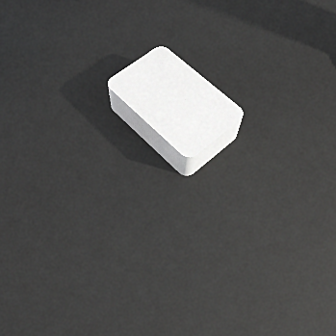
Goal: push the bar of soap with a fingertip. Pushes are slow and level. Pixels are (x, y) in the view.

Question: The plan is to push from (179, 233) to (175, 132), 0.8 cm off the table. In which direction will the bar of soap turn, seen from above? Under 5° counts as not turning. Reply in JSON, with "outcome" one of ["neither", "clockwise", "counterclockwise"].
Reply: {"outcome": "counterclockwise"}
